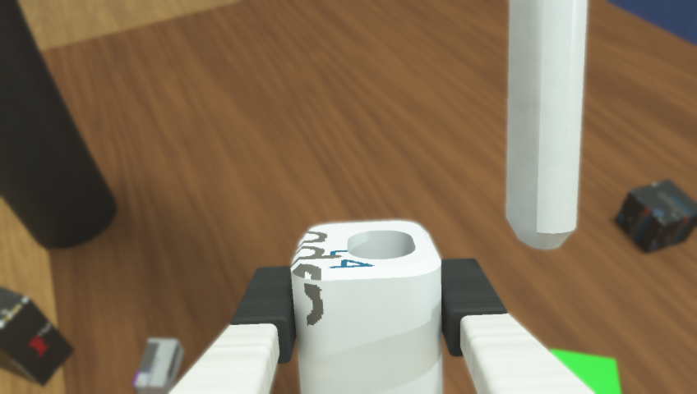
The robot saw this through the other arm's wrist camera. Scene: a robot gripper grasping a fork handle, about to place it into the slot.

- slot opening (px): [380, 243]
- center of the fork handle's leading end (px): [538, 241]
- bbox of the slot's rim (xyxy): [347, 230, 415, 259]
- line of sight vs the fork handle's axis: 71°
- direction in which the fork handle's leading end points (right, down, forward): [0.06, 0.97, 0.24]

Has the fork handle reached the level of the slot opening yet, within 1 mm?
yes
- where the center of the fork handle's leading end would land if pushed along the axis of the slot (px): [538, 242]
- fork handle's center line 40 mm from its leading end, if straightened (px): [545, 17]

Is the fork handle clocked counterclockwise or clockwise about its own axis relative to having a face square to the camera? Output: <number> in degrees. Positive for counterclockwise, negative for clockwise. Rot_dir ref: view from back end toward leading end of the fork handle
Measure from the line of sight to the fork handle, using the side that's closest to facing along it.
31

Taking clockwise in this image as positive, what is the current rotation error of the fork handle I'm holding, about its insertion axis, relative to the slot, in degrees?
-12°
